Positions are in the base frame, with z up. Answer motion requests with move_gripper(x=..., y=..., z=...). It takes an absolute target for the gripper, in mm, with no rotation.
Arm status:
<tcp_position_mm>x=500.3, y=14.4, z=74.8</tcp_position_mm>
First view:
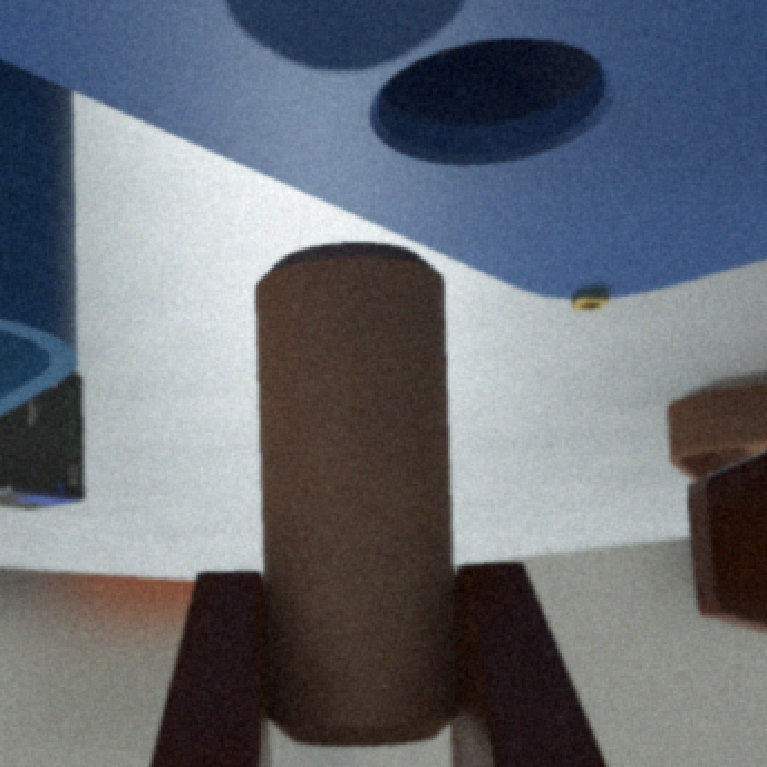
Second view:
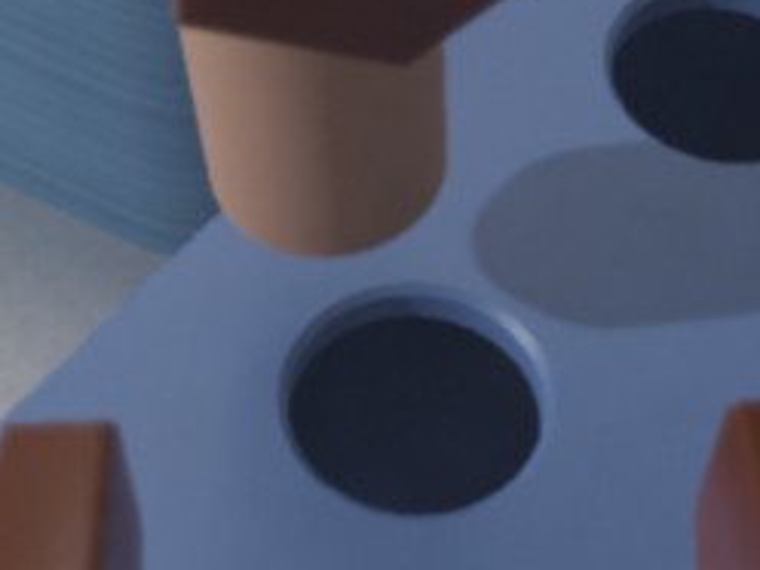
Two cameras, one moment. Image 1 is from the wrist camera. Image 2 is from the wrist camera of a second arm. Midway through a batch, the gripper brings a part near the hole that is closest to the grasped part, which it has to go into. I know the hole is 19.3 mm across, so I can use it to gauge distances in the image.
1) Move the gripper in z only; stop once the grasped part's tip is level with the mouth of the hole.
move_gripper(x=500.3, y=14.4, z=63.4)
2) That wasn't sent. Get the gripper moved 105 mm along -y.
move_gripper(x=500.3, y=-90.6, z=74.8)
